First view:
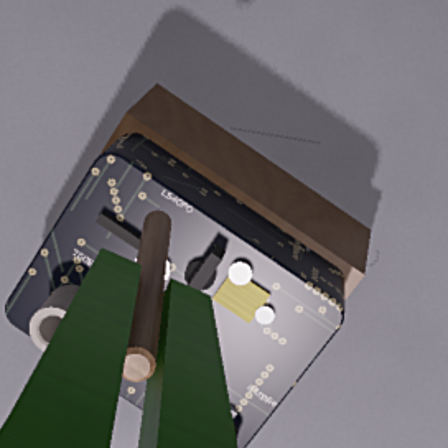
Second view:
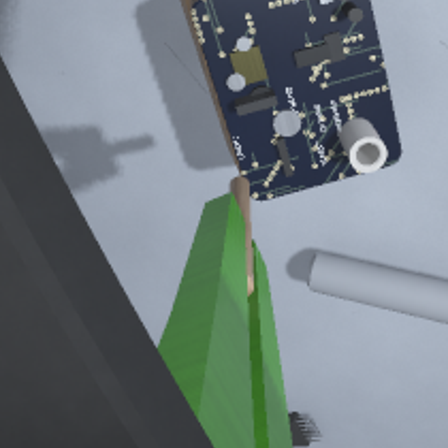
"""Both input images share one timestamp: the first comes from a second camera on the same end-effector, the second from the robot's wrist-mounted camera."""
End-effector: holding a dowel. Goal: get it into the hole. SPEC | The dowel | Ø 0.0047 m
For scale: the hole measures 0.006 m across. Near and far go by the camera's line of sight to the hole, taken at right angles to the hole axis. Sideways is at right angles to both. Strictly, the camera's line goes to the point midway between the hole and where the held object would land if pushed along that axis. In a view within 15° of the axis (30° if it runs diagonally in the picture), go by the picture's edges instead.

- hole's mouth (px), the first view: [53, 331]
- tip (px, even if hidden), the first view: [157, 222]
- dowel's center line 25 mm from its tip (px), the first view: [149, 278]
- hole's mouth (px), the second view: [368, 155]
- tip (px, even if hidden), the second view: [239, 185]
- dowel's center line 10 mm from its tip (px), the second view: [239, 199]
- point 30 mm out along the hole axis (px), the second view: [400, 213]
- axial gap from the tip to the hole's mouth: 6.9 mm
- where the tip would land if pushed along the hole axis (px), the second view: [237, 172]
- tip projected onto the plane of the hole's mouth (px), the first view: [165, 211]

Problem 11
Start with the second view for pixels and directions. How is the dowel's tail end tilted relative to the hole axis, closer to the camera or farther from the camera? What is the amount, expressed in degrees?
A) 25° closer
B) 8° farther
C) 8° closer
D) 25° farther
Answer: C

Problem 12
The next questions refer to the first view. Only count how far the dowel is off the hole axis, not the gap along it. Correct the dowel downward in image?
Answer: Yes
